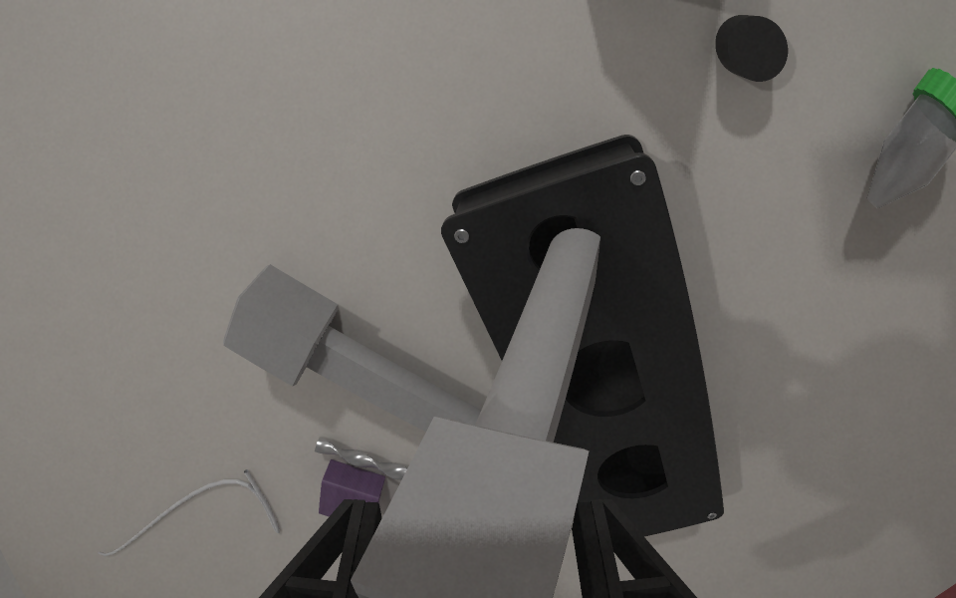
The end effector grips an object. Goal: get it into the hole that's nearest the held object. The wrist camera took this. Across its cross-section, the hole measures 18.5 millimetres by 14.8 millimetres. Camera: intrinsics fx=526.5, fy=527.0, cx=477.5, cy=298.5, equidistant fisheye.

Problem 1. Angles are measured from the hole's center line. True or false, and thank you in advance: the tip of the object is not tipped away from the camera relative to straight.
True
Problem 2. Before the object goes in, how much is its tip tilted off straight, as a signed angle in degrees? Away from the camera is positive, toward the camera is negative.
-3°
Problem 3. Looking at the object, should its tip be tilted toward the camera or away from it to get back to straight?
away
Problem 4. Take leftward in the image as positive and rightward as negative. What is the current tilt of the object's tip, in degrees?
-13°
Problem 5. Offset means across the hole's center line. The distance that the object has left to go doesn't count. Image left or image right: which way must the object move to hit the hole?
Image left
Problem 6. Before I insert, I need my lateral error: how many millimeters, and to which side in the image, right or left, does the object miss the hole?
4.2 mm, right
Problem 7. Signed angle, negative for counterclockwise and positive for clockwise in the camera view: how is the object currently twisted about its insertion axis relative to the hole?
23°
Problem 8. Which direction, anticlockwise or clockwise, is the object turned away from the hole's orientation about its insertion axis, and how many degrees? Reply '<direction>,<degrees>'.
clockwise,23
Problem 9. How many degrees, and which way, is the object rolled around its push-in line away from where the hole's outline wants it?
23° clockwise.
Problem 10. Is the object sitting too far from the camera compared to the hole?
Yes
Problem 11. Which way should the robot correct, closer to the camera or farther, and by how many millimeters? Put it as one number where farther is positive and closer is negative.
-1.1 mm
